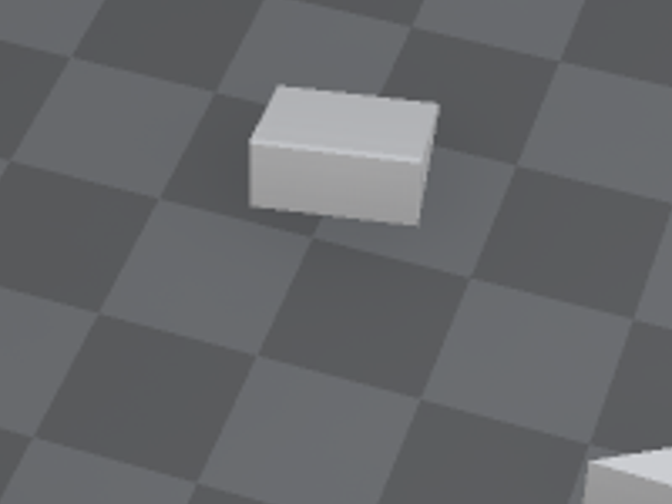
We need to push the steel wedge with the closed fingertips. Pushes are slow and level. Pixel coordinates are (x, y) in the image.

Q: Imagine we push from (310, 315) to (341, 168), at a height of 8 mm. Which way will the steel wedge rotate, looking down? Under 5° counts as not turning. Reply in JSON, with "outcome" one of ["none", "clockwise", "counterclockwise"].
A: {"outcome": "none"}

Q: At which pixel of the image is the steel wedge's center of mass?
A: (343, 151)

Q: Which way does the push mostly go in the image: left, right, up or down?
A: up
